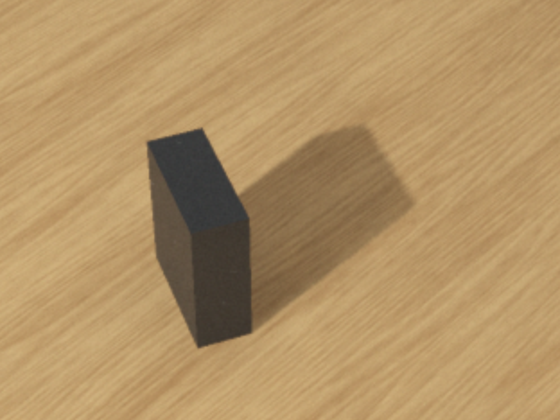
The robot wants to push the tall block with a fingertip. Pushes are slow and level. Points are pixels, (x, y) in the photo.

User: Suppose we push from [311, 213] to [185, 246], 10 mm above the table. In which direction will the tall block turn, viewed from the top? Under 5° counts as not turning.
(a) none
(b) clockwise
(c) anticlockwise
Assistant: c
